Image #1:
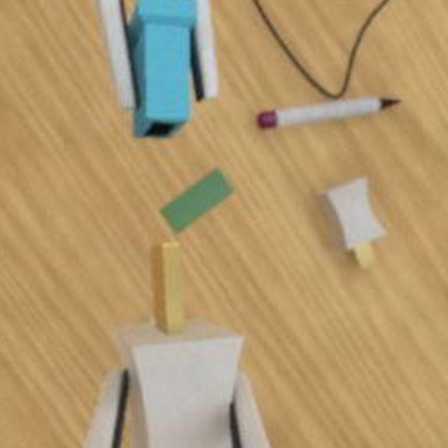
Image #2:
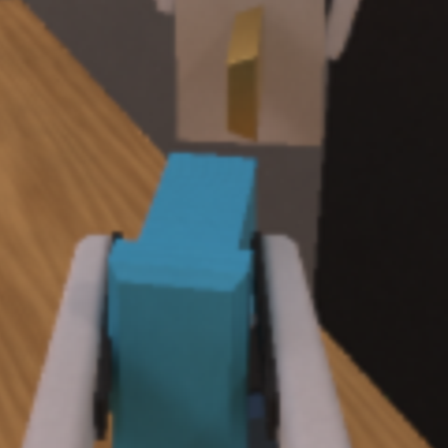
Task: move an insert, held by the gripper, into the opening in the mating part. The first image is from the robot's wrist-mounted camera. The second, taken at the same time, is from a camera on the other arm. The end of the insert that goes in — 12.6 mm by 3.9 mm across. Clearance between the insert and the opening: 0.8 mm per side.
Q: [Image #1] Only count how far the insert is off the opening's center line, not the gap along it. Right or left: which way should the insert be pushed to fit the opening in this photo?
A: It should be pushed to the left.
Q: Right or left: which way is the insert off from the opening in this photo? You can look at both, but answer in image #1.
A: It's off to the right.
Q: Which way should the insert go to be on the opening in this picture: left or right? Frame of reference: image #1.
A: left
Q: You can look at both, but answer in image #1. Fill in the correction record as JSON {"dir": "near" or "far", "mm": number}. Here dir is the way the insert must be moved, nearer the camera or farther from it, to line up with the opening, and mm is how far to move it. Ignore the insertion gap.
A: {"dir": "far", "mm": 4.2}
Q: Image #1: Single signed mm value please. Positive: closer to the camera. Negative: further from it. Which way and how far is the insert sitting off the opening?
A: 4.2
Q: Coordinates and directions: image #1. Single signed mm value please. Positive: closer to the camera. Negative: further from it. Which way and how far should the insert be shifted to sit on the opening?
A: -4.2
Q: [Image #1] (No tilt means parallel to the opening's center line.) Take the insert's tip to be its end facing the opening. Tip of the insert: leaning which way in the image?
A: Left
